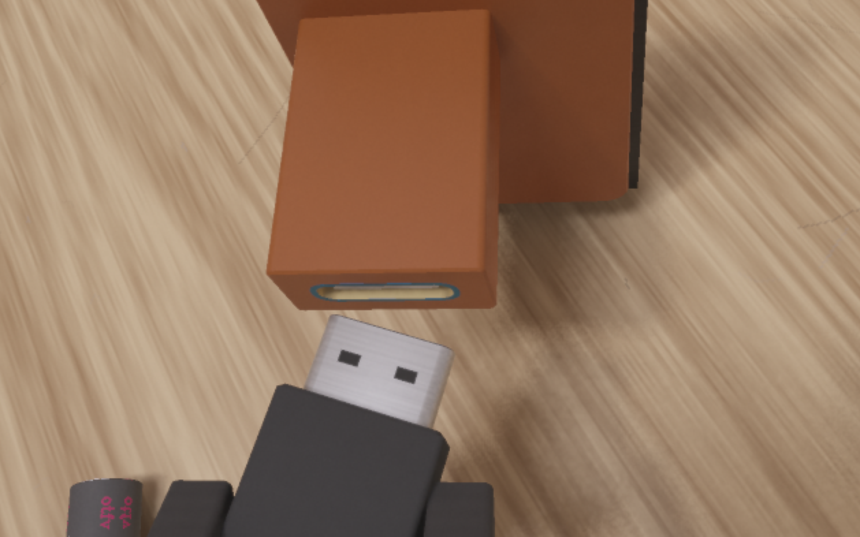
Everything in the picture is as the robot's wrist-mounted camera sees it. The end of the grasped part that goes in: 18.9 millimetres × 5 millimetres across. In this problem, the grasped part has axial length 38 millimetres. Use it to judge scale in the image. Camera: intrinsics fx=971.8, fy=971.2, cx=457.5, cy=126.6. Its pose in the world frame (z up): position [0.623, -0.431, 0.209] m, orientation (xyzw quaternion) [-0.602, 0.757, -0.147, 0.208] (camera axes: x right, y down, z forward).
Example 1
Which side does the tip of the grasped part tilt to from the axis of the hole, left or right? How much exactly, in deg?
Right, 15°
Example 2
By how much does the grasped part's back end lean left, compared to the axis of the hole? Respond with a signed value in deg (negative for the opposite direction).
15
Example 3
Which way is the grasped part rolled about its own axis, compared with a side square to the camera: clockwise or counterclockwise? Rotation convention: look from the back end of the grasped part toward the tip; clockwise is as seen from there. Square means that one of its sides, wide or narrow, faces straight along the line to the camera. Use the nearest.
Counterclockwise
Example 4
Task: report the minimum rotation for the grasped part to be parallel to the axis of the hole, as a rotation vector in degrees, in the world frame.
[0, 1, 16]
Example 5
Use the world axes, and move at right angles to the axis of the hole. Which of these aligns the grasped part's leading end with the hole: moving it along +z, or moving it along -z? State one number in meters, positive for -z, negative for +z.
-0.0029
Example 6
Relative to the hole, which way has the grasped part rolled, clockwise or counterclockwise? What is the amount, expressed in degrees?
Clockwise, 4°
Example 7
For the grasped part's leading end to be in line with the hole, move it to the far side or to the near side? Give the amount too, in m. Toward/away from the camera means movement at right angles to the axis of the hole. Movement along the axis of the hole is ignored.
Near side, 0.0026 m
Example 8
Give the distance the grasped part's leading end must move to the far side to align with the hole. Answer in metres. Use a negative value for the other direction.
-0.0026
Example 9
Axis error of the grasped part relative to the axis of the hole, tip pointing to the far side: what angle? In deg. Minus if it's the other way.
-5
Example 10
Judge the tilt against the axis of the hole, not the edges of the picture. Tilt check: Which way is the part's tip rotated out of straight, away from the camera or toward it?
The tip is rotated 5° toward the camera.
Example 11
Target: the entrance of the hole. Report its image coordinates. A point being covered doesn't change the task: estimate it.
(384, 292)
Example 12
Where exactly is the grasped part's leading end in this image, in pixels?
(392, 333)
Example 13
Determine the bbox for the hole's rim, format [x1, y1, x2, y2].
[317, 285, 453, 299]
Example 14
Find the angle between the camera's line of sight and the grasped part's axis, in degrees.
79°
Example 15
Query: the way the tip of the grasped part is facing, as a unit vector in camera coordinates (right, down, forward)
[0.30, -0.87, 0.40]
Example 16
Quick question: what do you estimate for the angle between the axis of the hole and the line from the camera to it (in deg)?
72°
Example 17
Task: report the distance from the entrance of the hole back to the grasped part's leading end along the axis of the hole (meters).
0.0052 m
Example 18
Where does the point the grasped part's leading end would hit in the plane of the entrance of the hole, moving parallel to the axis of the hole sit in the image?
(395, 298)
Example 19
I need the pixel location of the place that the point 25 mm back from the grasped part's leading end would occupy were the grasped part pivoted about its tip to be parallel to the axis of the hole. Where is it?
(380, 522)
